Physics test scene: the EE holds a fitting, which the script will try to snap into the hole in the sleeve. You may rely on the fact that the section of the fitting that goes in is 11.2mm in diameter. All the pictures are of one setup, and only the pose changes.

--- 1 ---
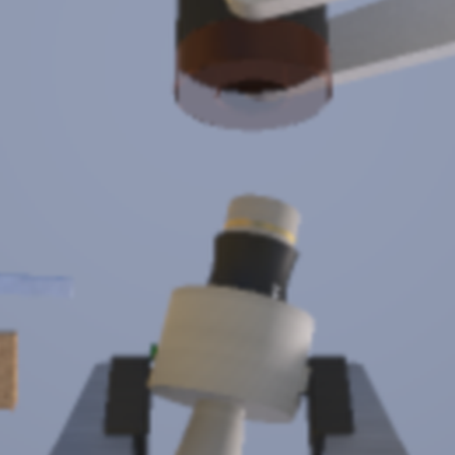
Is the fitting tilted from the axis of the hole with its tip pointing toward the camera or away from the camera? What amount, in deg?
0.0 degrees

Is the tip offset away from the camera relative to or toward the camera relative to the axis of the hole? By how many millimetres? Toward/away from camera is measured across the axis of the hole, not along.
0.0 mm
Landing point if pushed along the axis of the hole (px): (262,97)
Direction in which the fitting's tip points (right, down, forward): [0.21, -0.85, 0.47]
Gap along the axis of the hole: 19.5 mm

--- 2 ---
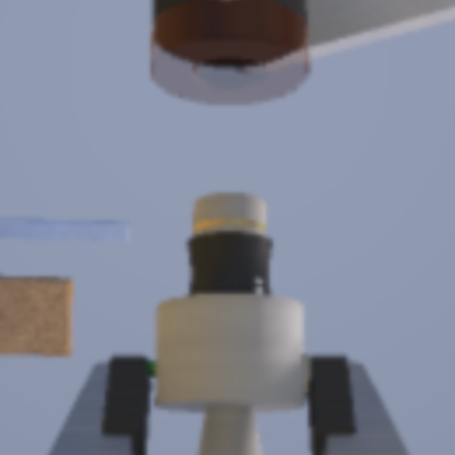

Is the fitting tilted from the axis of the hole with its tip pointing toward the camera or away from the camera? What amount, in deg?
0.0 degrees

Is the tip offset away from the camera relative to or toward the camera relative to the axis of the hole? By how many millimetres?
Away, 0.1 mm
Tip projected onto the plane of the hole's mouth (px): (229,75)
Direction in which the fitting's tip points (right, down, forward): [0.00, -0.90, 0.43]
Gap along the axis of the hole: 21.7 mm

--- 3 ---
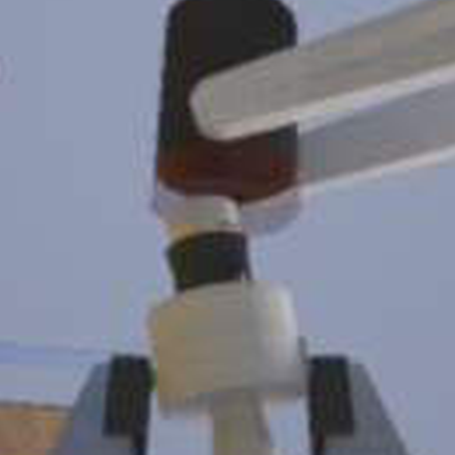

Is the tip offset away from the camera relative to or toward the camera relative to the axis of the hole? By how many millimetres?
Toward, 16.0 mm
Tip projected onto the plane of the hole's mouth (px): (202,167)
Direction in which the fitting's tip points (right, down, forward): [-0.17, -0.82, 0.55]
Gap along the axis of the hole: 7.8 mm

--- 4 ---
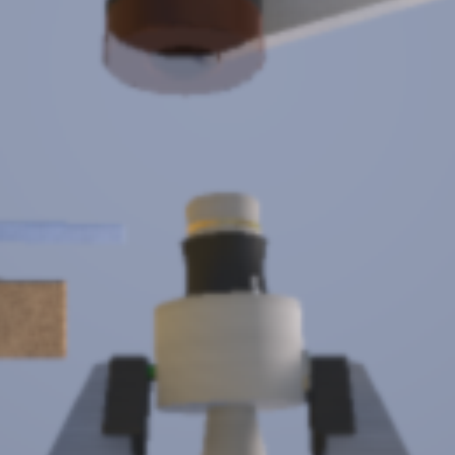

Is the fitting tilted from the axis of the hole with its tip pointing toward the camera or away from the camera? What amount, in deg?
Away, 0.1 degrees

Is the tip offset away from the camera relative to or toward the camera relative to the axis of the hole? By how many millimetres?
Away, 1.7 mm
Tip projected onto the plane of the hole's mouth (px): (220,68)
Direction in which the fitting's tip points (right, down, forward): [-0.04, -0.90, 0.44]
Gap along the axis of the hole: 23.0 mm

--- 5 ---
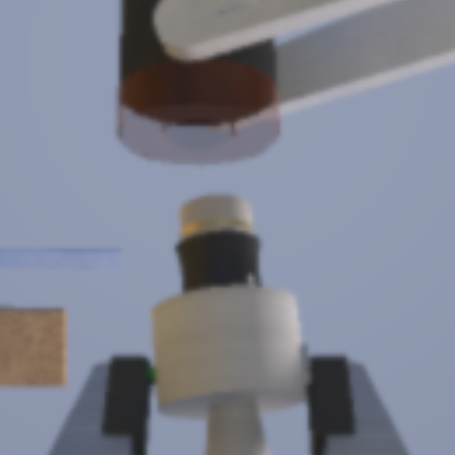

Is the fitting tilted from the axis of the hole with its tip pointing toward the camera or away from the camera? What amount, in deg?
Away, 4.1 degrees

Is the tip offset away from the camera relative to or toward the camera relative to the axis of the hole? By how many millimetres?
Away, 1.3 mm
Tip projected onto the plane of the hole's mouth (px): (213,139)
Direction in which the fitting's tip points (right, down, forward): [-0.09, -0.85, 0.52]
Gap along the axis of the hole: 11.5 mm

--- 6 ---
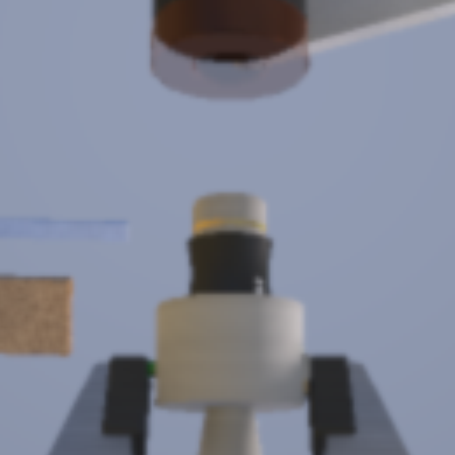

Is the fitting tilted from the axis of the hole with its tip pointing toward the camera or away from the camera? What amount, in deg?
0.0 degrees

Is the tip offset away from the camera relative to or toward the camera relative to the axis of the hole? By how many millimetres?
0.0 mm
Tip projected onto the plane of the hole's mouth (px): (229,69)
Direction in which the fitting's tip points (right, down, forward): [0.00, -0.90, 0.43]
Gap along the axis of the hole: 22.7 mm

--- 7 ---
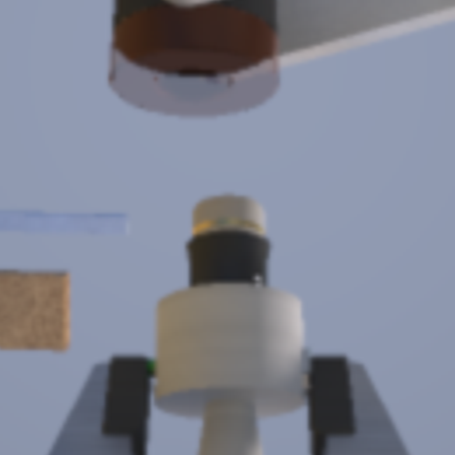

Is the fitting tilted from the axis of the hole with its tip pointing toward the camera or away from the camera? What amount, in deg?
Away, 8.5 degrees

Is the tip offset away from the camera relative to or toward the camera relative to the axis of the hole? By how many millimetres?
Away, 10.8 mm
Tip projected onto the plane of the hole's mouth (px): (227,113)
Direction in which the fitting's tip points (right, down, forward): [-0.01, -0.83, 0.56]
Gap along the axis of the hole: 16.4 mm

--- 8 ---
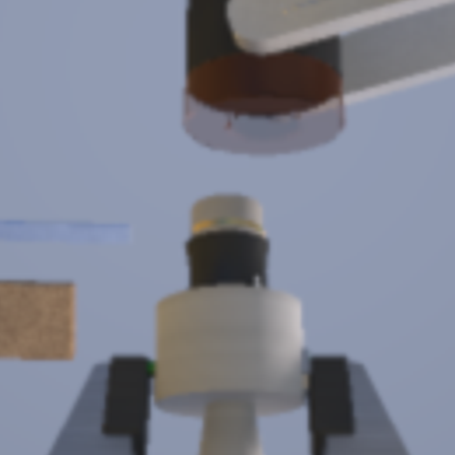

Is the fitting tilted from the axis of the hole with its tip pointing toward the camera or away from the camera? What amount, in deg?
Away, 6.0 degrees
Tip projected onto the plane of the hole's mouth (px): (226,128)
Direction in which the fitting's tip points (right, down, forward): [-0.02, -0.85, 0.53]
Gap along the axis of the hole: 13.3 mm
